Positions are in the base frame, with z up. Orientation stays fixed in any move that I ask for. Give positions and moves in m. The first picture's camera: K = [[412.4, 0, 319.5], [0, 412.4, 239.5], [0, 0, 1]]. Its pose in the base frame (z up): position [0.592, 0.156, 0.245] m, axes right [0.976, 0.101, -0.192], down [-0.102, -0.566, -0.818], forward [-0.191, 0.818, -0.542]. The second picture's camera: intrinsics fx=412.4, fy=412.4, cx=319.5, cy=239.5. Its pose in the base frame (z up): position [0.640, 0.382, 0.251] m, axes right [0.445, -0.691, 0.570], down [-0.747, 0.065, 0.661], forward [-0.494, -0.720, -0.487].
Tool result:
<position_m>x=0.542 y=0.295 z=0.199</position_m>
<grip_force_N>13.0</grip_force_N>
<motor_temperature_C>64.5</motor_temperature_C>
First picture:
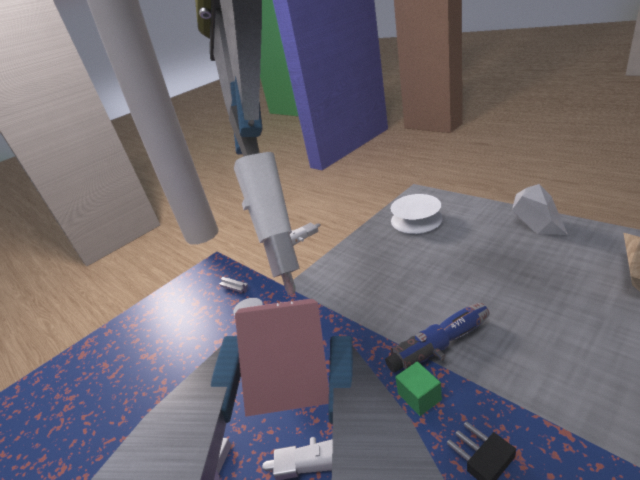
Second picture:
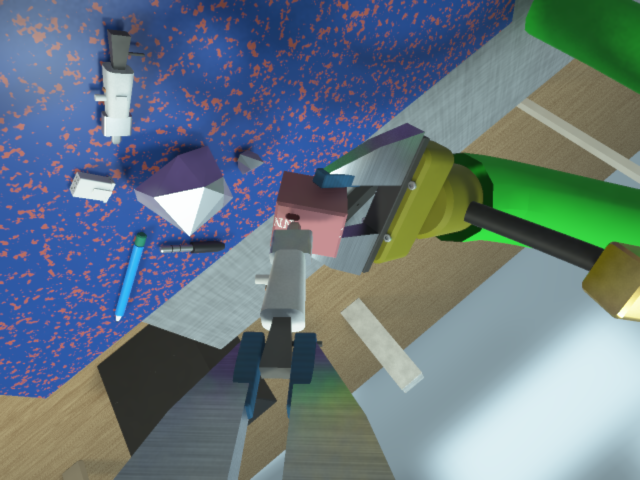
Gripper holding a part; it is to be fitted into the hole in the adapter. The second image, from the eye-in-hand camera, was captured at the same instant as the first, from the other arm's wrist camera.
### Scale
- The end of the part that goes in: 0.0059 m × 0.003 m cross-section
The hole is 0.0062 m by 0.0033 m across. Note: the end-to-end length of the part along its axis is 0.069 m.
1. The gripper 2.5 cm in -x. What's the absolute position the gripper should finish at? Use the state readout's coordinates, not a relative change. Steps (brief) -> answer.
Now at x=0.542 y=0.295 z=0.199
Move by x=-0.025 y=0.000 z=0.000
x: 0.542 - 0.025 = 0.517
y: 0.295 + 0.000 = 0.295
z: 0.199 + 0.000 = 0.199
=> x=0.517 y=0.295 z=0.199
